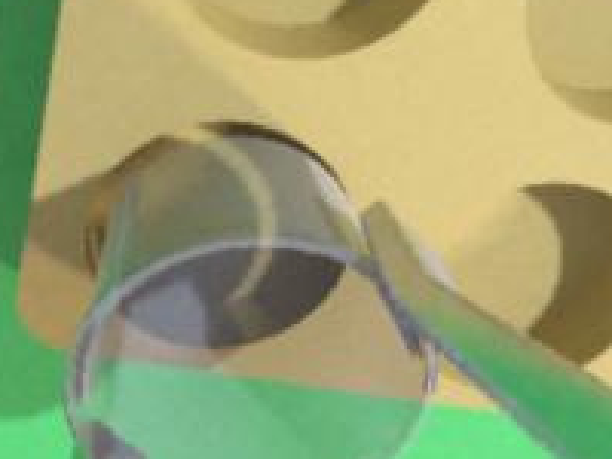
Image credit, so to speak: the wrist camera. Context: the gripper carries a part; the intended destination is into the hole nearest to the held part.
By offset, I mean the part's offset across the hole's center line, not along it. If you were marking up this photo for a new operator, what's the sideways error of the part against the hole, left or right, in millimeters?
Right, 1.6 mm
